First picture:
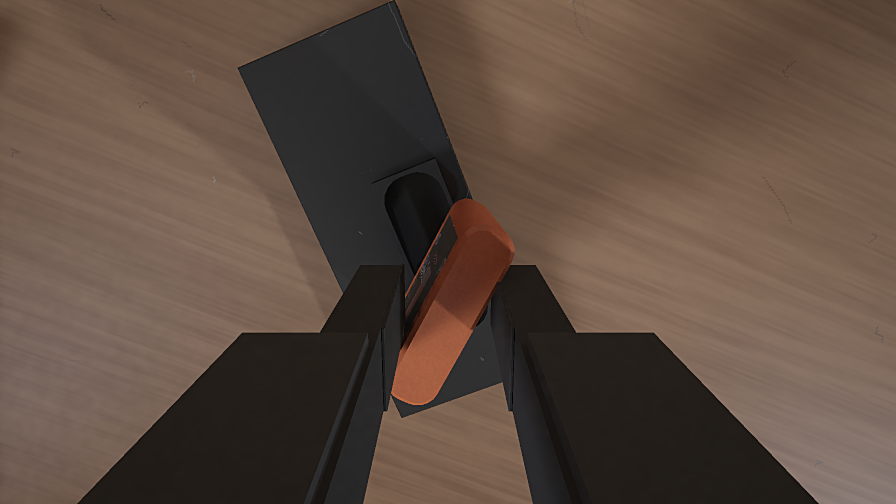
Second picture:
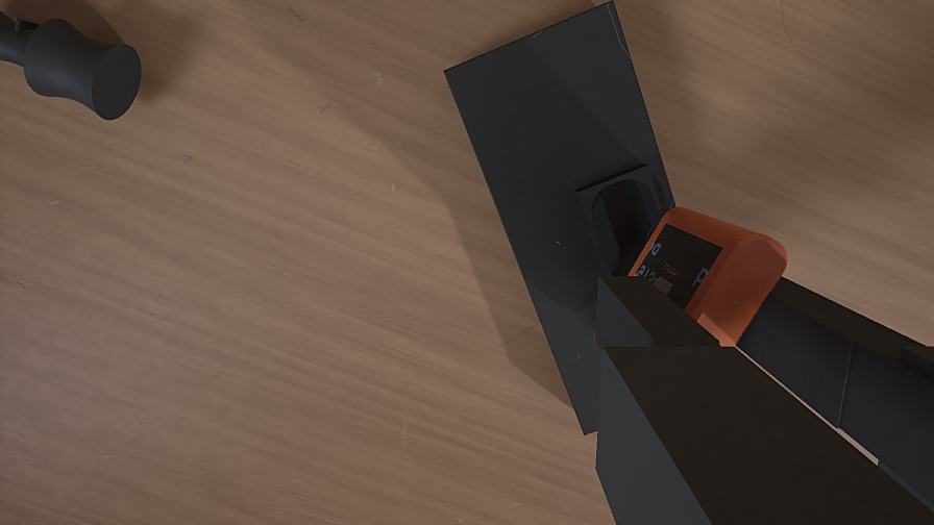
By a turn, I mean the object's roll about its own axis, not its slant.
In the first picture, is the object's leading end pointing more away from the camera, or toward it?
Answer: Away
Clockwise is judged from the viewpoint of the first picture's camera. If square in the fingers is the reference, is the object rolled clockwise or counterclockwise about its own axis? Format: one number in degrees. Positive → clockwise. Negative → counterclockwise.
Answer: +27.7
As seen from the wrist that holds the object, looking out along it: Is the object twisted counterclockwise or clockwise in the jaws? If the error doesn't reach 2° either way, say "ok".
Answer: Clockwise
